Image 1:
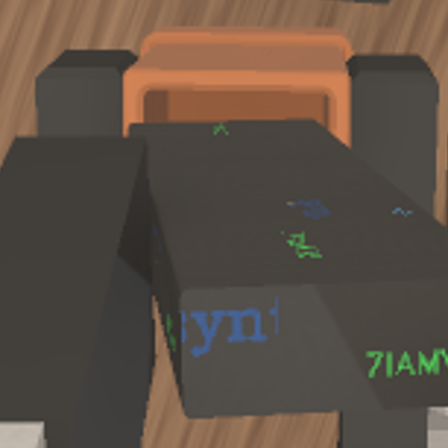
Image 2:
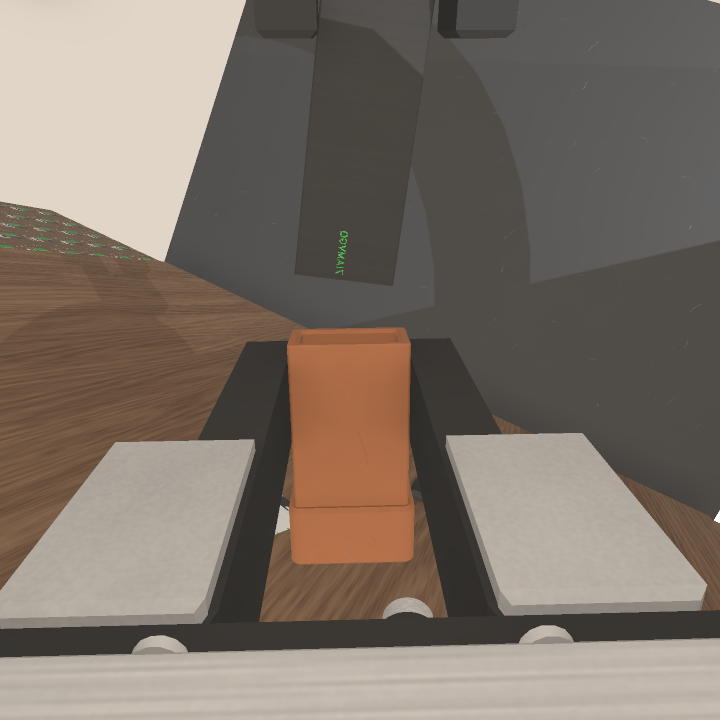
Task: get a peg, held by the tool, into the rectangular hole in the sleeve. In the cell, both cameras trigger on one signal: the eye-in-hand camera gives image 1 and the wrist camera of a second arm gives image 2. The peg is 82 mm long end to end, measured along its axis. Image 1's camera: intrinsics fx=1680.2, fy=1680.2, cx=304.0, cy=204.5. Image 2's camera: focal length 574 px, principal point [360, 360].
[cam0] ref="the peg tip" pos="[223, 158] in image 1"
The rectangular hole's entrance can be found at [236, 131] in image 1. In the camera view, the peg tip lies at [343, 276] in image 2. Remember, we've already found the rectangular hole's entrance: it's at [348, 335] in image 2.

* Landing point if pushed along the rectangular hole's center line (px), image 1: [228, 141]
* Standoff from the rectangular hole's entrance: 13.5 mm
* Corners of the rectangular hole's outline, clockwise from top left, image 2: [301, 331], [395, 329], [399, 340], [298, 342]
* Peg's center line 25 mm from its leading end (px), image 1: [248, 196]
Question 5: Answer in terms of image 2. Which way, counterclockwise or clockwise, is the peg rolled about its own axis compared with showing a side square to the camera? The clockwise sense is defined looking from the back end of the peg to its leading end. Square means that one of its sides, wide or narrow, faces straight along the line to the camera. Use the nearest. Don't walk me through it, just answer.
Counterclockwise
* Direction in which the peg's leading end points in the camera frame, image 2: [-0.13, 0.94, 0.31]
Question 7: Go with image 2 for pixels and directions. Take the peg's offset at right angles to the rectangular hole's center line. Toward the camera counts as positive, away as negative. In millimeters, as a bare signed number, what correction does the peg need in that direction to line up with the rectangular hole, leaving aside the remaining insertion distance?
-1.3
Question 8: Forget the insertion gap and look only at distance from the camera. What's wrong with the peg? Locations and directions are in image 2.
Too close to the camera.
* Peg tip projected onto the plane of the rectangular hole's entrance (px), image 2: [344, 337]
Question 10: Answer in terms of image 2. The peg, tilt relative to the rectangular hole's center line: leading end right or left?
Left
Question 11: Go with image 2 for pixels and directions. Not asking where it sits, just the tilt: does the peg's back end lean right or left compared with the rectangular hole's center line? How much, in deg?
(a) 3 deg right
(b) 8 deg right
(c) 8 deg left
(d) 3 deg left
b
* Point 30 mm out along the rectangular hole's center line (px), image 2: [346, 196]
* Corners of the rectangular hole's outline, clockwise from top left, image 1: [142, 89], [330, 92], [328, 171], [142, 169]
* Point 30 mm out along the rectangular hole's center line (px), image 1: [225, 169]
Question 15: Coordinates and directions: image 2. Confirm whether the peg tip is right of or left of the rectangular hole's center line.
Left
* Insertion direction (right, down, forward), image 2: [0.01, 0.95, 0.31]
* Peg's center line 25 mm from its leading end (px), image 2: [358, 154]
